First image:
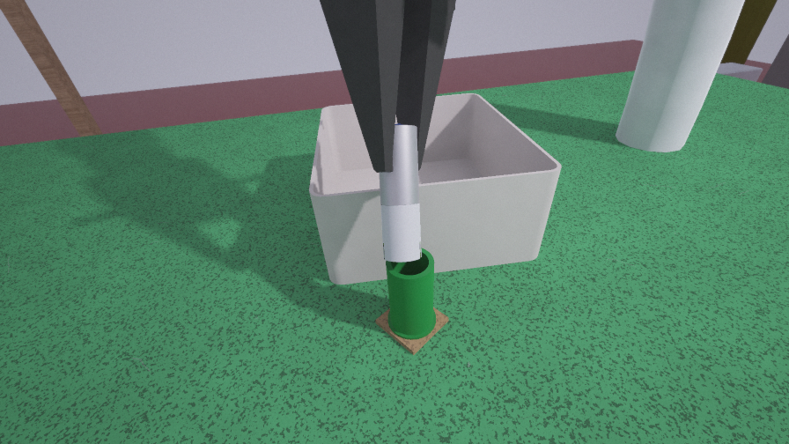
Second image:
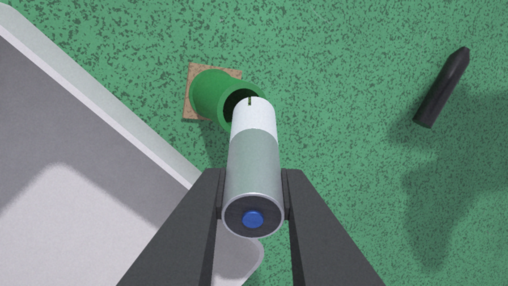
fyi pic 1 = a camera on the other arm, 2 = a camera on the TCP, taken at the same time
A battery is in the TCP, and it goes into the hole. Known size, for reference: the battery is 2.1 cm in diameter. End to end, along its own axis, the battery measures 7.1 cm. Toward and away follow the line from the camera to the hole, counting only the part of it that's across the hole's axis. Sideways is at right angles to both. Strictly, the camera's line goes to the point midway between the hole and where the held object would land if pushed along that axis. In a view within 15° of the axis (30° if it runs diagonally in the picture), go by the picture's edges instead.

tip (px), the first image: (402,257)
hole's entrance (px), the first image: (409,261)
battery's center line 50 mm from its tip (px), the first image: (398,166)
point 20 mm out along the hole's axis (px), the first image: (409,234)
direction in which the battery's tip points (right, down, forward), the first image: [0.05, 0.99, 0.14]
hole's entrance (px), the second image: (243,109)
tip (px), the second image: (254,115)
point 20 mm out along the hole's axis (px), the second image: (259,118)
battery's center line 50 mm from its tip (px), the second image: (253,179)
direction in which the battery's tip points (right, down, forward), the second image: [0.01, -0.55, 0.84]
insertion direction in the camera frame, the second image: [-0.39, -0.28, 0.88]
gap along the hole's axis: 5.0 mm
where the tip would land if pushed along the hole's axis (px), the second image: (250,113)
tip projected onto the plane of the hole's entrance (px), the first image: (402,264)
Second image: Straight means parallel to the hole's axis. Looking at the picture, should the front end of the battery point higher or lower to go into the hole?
lower
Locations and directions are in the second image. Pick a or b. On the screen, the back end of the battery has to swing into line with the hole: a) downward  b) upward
b
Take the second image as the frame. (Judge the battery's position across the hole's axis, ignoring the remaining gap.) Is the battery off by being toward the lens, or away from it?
Away from the lens, 4.5 mm.
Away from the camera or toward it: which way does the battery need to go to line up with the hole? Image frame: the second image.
toward
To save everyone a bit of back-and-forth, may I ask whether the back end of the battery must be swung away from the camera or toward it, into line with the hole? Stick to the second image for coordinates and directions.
Away
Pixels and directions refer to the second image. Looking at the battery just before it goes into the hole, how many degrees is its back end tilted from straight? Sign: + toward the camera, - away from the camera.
+13°
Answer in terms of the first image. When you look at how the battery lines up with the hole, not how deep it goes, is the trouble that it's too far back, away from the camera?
No
